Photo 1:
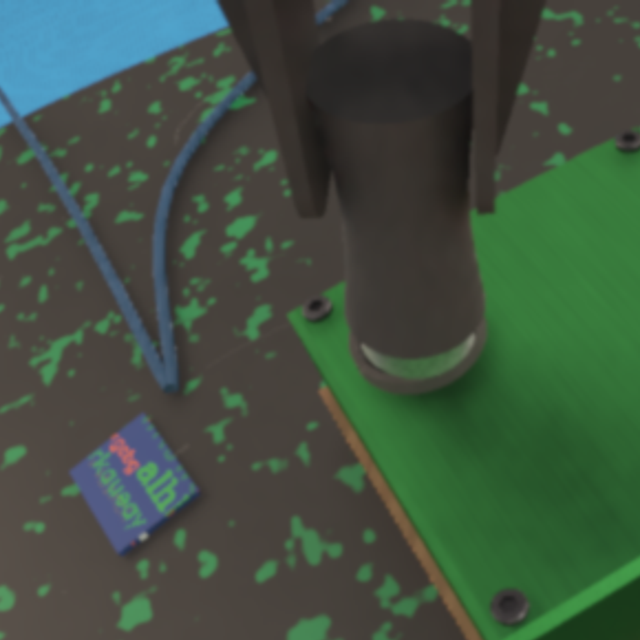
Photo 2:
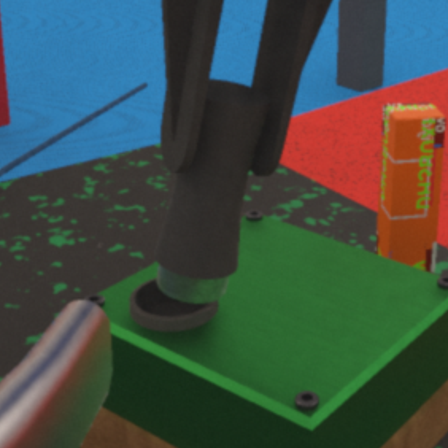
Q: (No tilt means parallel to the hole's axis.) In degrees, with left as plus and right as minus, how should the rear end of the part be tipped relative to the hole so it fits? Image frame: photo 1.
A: +10°
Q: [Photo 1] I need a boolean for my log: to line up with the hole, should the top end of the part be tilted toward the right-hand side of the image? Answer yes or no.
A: no
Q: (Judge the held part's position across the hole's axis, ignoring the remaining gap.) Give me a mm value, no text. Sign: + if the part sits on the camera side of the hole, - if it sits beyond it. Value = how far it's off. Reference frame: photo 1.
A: 8
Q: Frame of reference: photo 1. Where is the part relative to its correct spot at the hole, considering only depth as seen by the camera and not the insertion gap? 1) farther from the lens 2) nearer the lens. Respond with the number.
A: 2
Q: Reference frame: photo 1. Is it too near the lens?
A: Yes
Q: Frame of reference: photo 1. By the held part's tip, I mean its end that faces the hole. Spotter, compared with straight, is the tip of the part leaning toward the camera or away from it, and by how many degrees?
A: Away from the camera, 4°
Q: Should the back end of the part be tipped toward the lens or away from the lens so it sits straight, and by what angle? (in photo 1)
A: Away from the lens, 4°
